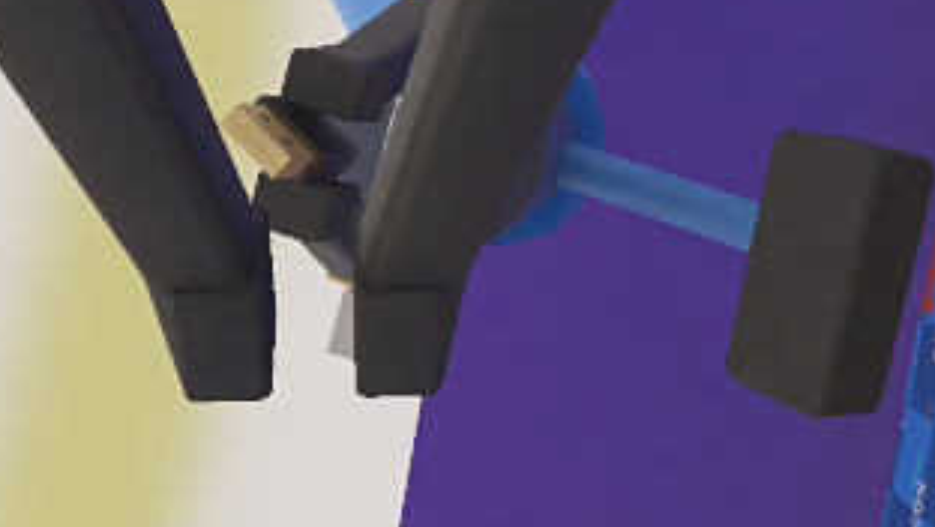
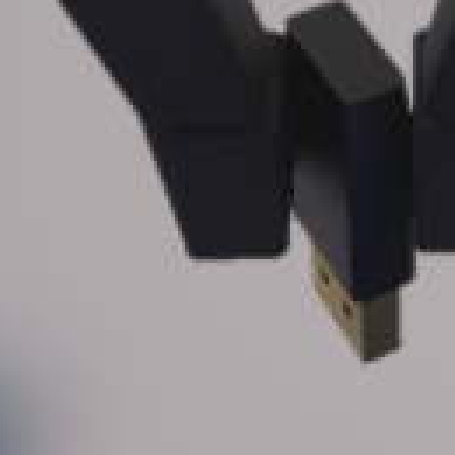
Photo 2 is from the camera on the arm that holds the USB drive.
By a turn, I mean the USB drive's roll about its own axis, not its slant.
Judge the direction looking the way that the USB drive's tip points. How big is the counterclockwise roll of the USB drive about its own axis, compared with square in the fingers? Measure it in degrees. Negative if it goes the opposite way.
28

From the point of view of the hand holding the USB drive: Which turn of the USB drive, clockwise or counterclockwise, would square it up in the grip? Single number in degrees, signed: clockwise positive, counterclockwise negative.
28
